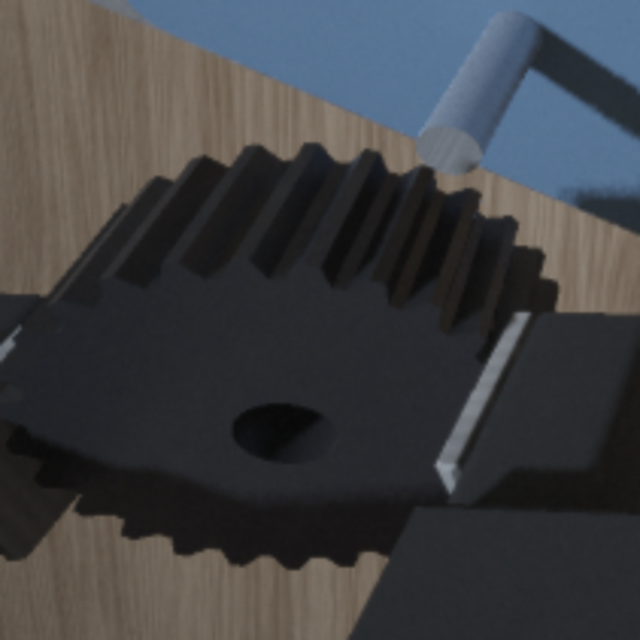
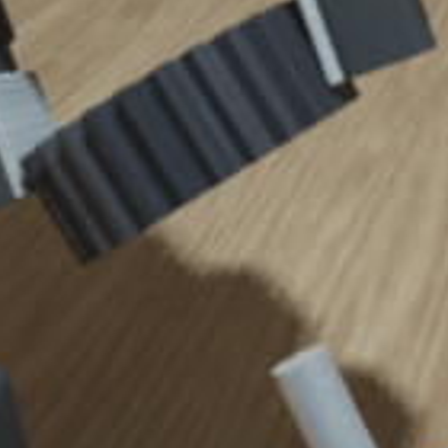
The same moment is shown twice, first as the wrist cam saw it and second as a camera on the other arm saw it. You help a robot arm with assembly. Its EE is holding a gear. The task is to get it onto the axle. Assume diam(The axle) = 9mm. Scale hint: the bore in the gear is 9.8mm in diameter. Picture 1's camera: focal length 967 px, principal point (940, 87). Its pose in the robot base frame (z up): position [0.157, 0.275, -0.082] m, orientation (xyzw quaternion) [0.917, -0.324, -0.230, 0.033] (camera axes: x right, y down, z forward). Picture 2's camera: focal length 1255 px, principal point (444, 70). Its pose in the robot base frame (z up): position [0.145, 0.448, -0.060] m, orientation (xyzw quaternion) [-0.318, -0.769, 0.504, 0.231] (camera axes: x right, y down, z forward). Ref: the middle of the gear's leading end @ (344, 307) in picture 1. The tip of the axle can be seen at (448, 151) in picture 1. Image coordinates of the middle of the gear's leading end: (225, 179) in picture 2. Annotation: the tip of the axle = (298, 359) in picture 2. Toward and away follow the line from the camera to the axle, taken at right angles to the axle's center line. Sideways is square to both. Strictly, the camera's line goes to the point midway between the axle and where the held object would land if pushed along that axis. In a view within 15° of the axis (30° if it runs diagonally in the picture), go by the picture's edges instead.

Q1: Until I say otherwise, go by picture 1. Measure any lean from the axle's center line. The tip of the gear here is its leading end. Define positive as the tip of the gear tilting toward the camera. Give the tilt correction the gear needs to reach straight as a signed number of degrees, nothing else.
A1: 4

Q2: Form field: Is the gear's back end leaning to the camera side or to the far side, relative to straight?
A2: The back end leans 4° to the camera side.

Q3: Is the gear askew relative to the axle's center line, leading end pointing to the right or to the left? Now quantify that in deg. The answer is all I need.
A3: left, 4 degrees

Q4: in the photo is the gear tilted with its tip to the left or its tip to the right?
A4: left

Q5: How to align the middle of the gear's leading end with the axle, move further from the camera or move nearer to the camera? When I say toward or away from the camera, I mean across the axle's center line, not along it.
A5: nearer

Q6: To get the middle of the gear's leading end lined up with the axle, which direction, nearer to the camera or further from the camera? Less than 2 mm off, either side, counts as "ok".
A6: ok

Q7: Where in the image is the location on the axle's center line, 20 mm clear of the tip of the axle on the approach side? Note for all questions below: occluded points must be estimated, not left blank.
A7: (393, 247)

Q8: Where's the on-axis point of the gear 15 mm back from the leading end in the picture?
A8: (296, 410)

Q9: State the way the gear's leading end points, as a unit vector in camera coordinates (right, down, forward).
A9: [-0.17, -0.55, 0.82]

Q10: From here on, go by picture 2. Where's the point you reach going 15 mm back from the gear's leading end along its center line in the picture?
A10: (173, 96)

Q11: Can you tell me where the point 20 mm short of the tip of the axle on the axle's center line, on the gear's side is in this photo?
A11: (242, 242)

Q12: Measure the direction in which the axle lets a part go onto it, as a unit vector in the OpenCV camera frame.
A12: [0.43, 0.90, 0.03]

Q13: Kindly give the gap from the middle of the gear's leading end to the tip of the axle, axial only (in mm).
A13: 30.0 mm

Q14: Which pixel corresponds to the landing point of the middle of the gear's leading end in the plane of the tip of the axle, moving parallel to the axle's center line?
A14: (310, 353)

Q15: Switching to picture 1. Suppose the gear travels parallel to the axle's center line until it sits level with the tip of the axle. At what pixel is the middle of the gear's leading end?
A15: (435, 152)

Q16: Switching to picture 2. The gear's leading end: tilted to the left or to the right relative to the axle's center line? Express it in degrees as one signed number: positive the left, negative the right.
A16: -6

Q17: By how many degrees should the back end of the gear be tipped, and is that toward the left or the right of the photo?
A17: 6°, toward the right.
